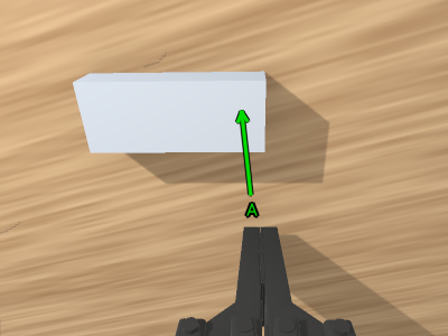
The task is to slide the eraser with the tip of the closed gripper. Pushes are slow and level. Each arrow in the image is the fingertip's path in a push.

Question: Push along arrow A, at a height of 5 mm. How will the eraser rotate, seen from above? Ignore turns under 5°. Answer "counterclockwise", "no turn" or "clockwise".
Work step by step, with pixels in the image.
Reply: The push goes from (250, 194) to (241, 112).
In the image, it goes mostly up.
The center of mass is at (176, 112).
The push's line passes right of the center of mass.
Pushing up, right of the center of mass, turns it counterclockwise.
Answer: counterclockwise
